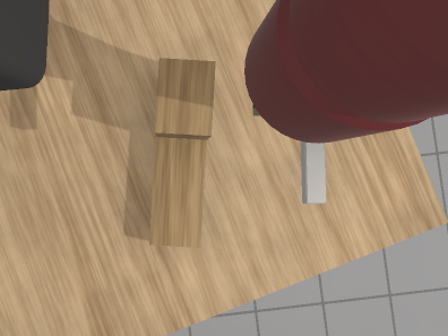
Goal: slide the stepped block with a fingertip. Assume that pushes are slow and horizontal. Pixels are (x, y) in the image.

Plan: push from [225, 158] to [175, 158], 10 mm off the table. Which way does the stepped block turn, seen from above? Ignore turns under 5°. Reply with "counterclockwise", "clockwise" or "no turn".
clockwise
